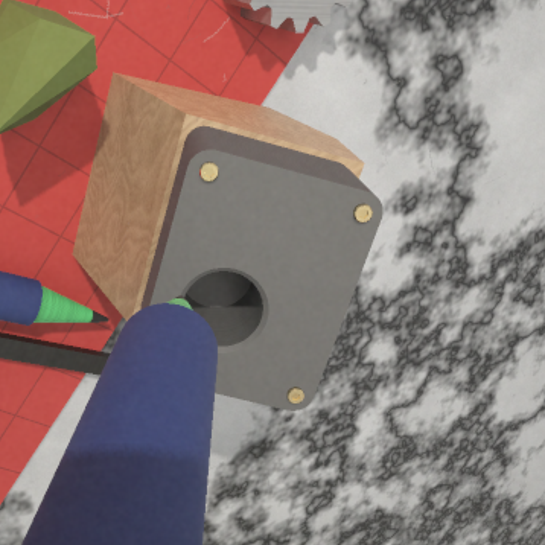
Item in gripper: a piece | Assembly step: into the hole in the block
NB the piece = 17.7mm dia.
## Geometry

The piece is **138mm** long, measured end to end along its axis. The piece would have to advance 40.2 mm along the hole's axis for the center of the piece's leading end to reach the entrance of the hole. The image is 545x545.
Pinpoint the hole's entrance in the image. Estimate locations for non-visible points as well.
[222, 311]
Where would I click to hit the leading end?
[181, 299]
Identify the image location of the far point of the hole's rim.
[226, 348]
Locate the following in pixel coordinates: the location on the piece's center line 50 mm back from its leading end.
[157, 389]
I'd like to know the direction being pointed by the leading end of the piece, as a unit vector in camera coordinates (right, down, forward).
[0.07, -0.31, 0.95]
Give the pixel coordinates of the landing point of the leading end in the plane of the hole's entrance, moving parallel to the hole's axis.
[179, 243]
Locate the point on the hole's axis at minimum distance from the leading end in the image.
[234, 378]
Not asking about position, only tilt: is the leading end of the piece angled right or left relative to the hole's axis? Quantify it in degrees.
right, 4°
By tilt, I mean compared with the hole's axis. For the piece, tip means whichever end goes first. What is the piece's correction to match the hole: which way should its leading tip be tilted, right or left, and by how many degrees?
Left, 4 degrees
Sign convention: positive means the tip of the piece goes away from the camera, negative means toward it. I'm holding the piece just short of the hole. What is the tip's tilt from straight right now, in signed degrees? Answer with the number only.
6
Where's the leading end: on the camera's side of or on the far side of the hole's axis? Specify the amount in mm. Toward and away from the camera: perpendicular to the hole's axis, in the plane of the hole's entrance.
camera's side, 20 mm
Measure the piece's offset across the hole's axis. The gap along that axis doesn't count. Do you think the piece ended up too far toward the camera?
Yes
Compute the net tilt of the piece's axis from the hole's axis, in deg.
7°
